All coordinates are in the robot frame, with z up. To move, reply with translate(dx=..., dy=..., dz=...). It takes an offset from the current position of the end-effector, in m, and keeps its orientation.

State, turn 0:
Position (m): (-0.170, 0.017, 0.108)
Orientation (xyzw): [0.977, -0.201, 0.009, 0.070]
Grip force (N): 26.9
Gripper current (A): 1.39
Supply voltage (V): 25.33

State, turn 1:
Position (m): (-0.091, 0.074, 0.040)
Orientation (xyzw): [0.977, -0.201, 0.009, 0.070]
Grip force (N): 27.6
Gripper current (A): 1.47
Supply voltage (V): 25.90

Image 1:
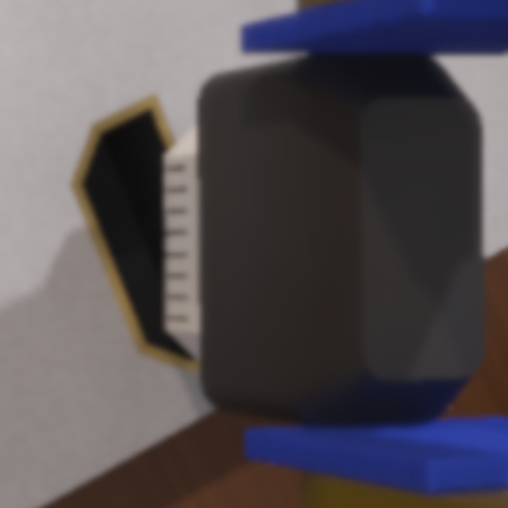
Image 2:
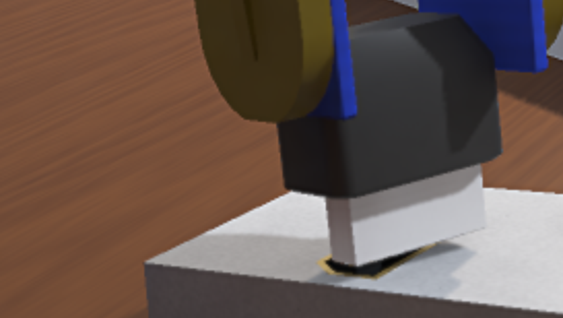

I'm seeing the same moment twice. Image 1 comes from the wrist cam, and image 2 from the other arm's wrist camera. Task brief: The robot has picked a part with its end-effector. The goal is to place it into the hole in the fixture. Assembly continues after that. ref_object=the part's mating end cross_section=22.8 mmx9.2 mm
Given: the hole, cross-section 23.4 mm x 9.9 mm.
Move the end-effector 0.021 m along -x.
translate(dx=-0.021, dy=0.000, dz=0.000)
